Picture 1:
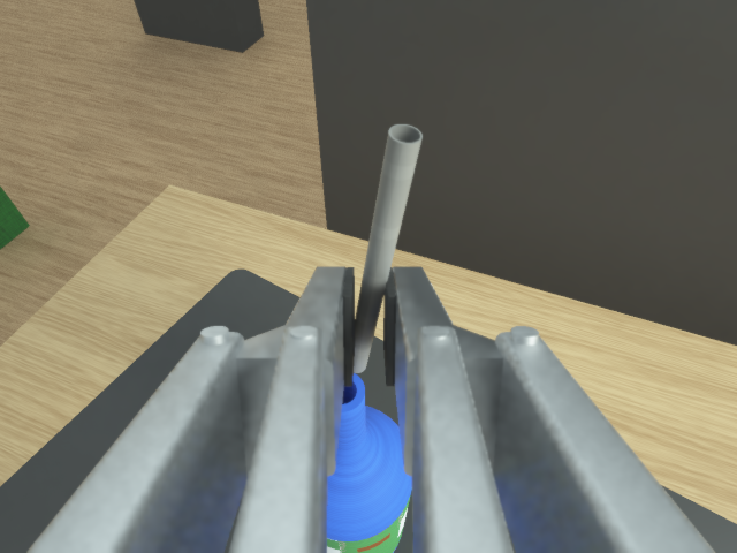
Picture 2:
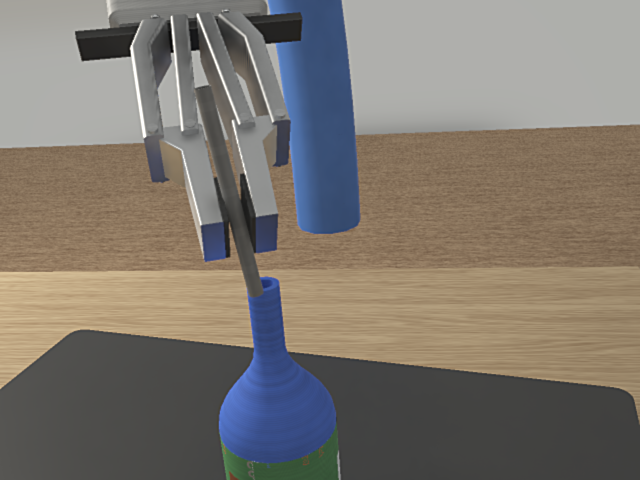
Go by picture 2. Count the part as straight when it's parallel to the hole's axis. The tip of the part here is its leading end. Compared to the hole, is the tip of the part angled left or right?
Right.

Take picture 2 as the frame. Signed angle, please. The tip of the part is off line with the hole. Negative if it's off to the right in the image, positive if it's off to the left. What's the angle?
-7.1°

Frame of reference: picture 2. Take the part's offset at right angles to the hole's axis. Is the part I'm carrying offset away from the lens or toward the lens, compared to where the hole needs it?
It's offset toward the lens.

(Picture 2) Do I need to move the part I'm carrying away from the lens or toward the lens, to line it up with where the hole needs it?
I need to move it away from the lens.

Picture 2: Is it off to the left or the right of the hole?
left
